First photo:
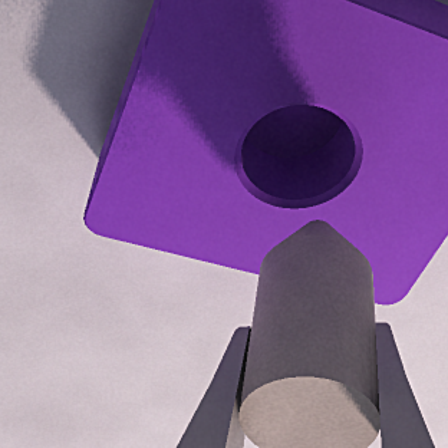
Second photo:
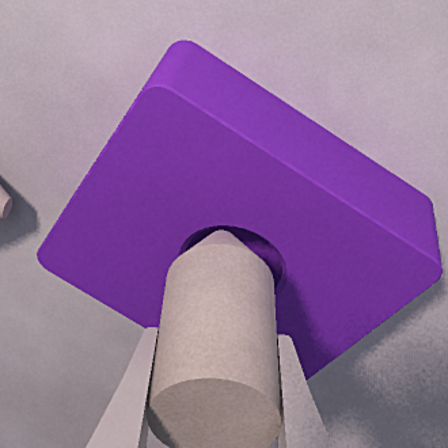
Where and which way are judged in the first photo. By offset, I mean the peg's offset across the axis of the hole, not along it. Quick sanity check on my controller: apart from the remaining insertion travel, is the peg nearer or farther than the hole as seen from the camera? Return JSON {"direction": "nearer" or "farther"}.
{"direction": "farther"}

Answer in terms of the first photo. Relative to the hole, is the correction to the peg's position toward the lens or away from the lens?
Toward the lens

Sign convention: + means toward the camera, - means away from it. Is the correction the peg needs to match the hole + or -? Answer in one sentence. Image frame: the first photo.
The correction is +.

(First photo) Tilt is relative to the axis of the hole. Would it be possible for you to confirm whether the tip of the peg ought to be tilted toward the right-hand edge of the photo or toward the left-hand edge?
It ought to be tilted toward the left-hand edge.

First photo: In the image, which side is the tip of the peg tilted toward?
Right

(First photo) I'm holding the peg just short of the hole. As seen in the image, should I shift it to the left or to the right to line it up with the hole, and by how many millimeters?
To the left, 1.4 mm
